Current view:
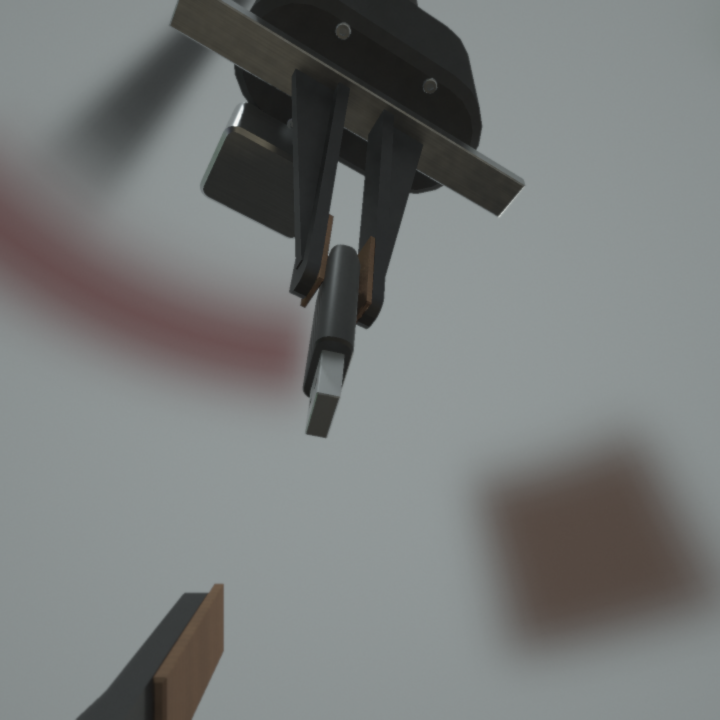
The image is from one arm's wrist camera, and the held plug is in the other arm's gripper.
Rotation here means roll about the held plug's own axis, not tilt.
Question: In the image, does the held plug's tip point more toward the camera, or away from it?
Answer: toward
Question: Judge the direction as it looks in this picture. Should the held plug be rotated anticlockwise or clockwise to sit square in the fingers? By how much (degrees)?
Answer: clockwise, 16°
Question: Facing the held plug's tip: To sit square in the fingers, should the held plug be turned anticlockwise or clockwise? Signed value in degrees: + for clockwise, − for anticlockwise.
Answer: 16
